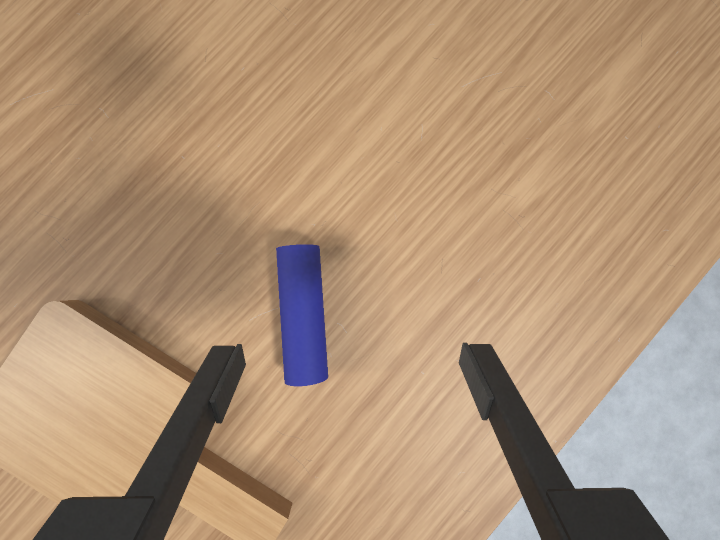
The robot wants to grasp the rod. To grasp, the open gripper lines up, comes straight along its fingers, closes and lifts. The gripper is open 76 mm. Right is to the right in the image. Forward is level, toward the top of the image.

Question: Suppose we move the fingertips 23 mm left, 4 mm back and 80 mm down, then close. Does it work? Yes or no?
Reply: Yes

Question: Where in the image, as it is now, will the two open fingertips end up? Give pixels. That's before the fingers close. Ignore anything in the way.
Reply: [250, 331] and [376, 331]

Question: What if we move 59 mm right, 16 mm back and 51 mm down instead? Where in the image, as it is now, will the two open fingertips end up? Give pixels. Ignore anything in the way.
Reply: [394, 362] and [540, 361]

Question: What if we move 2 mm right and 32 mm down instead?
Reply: [273, 338] and [441, 337]

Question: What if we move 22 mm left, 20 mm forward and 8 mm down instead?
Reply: [193, 296] and [394, 296]

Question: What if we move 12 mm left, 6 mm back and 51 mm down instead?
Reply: [254, 344] and [403, 343]
